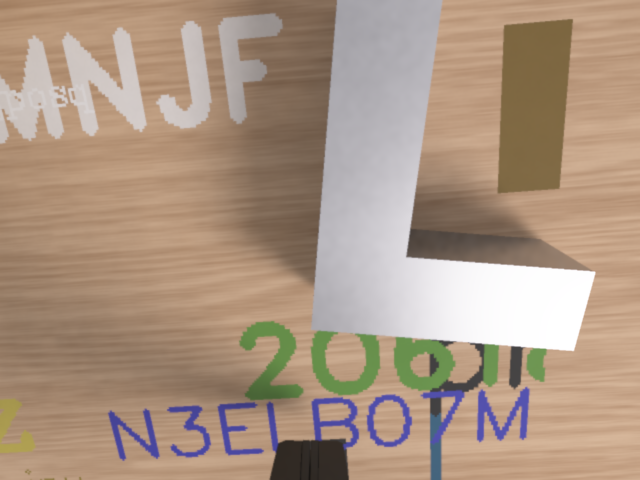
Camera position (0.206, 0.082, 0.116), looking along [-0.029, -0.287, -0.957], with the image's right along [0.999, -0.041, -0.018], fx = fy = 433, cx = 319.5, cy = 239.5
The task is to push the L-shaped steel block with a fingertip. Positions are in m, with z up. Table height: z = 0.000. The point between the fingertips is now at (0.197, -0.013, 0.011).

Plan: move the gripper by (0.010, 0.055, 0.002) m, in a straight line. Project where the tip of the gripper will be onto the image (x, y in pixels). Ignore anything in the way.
(339, 270)

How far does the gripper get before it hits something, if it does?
About 0.043 m
